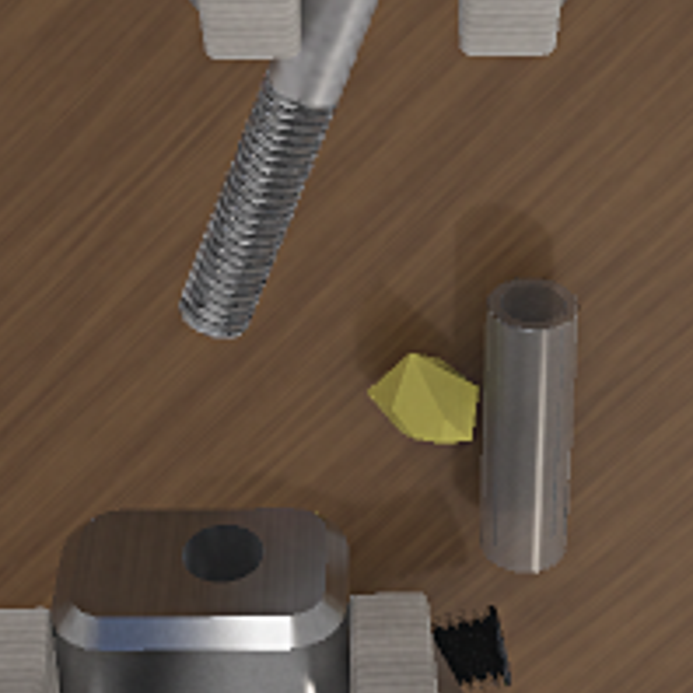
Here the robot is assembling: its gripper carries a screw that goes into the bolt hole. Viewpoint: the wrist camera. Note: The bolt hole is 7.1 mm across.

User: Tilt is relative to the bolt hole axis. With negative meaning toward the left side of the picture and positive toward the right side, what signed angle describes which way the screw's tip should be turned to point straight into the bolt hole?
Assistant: +20°
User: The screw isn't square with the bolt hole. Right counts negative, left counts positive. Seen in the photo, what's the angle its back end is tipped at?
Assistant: -20°
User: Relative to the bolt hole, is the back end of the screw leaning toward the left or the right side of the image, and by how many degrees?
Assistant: Toward the right side, 20 degrees
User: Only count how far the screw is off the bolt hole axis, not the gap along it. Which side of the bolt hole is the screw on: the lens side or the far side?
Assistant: the lens side
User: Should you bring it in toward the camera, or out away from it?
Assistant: Out away from it
